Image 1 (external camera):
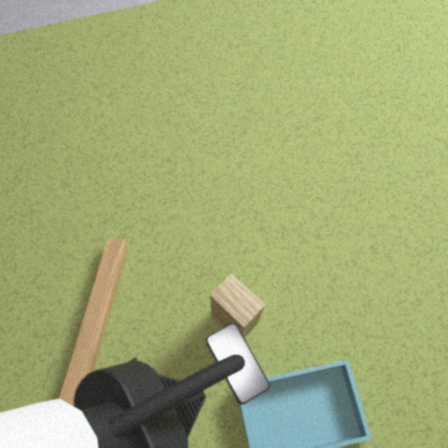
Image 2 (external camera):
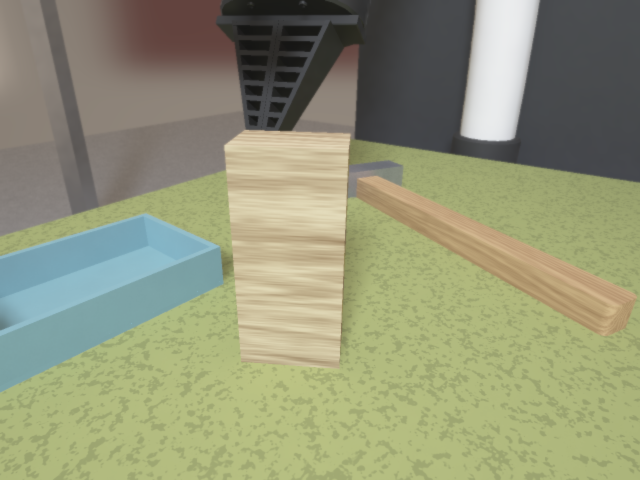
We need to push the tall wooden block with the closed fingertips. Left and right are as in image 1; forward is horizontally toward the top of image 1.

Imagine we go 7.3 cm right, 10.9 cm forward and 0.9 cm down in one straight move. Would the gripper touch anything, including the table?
Yes.
